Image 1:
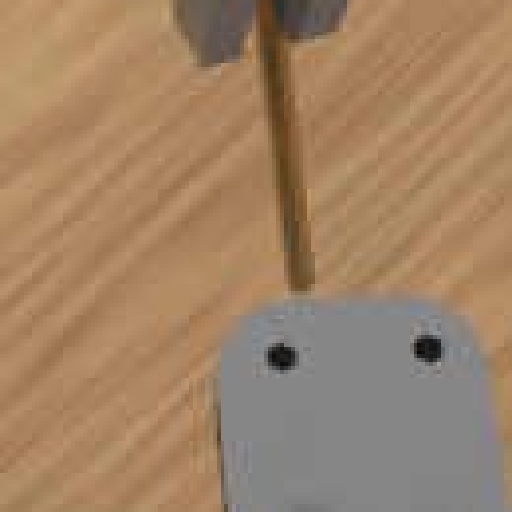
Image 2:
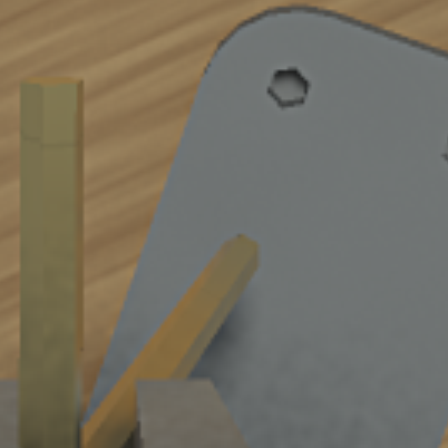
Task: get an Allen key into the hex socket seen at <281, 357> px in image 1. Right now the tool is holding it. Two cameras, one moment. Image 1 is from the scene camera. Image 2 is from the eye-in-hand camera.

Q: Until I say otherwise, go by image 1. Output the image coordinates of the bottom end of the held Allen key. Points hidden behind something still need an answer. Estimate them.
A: (300, 282)

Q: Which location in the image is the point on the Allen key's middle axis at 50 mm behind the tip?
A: (274, 64)

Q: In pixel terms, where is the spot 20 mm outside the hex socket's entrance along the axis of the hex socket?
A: (288, 279)

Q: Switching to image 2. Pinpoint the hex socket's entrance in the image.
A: (288, 88)

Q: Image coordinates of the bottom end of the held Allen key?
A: (242, 253)

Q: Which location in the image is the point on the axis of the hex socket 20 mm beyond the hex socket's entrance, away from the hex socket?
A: (286, 117)

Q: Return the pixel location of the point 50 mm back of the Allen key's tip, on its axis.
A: (138, 400)

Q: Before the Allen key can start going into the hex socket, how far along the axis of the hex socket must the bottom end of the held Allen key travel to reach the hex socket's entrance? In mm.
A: 36.5 mm

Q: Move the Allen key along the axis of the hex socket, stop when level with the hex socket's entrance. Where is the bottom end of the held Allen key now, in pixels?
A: (253, 178)

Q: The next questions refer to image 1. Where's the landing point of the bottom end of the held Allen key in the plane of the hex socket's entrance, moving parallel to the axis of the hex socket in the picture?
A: (286, 426)

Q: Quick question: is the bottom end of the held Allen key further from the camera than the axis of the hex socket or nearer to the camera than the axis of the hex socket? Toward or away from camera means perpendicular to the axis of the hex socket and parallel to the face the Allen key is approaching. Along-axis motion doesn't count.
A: nearer

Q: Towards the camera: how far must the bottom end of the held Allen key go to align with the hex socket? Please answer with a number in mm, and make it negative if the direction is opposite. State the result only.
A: -11.0

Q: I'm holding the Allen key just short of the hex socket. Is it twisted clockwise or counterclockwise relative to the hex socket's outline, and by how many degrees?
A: Counterclockwise, 19 degrees.

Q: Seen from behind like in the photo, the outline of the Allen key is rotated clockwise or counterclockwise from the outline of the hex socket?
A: counterclockwise

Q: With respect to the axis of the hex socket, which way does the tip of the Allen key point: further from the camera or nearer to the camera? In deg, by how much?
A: further, 2°

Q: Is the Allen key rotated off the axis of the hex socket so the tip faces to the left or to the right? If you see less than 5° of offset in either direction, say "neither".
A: right

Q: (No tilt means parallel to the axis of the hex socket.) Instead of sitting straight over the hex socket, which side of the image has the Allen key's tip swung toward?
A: Right

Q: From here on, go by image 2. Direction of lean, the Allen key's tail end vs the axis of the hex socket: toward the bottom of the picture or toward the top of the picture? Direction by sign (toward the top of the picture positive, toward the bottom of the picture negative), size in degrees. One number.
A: 1

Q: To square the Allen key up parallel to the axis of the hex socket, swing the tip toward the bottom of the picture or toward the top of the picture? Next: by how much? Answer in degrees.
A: up, 1°

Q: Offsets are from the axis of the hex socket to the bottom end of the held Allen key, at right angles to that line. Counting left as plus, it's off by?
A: 4.0 mm
